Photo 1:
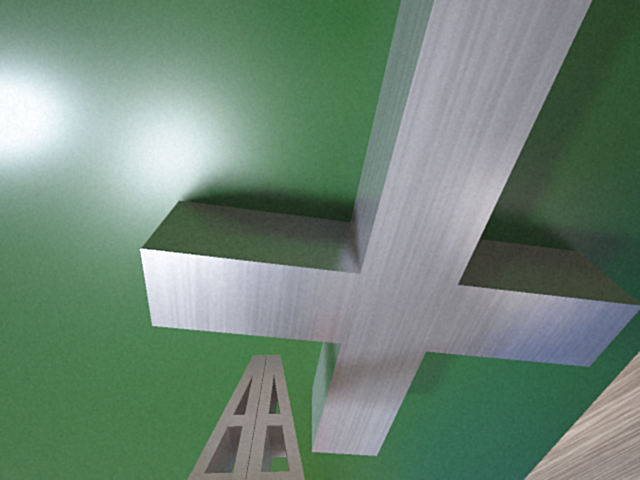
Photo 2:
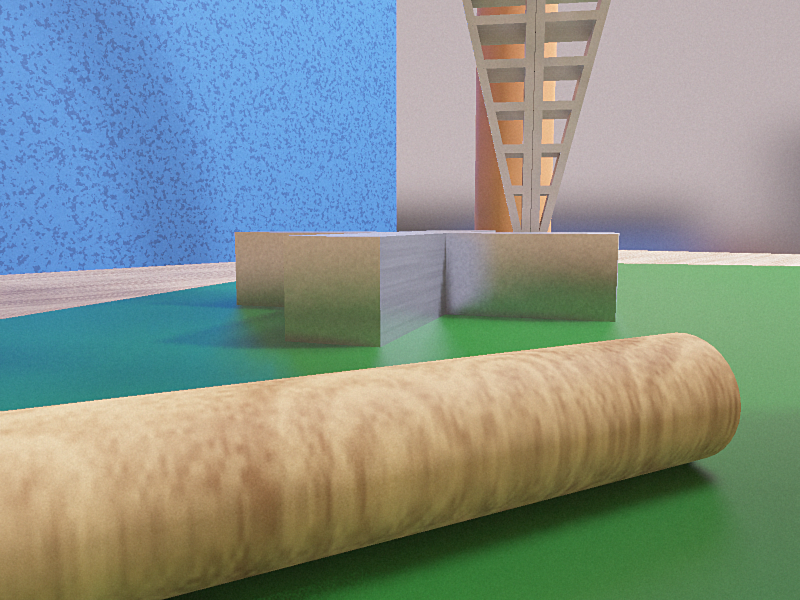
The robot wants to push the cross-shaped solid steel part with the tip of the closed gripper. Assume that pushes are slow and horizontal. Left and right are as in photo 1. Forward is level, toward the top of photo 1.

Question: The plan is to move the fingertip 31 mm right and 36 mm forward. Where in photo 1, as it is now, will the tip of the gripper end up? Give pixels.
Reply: [358, 290]

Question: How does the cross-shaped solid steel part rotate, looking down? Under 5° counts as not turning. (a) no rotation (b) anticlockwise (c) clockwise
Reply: c

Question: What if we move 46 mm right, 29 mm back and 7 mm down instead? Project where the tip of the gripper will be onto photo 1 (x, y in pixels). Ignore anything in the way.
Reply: [381, 394]

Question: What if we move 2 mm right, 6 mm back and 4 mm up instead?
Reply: [275, 386]

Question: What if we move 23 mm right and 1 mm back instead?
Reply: [330, 367]

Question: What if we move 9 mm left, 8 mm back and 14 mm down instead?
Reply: [253, 351]

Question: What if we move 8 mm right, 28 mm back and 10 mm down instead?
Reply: [294, 389]
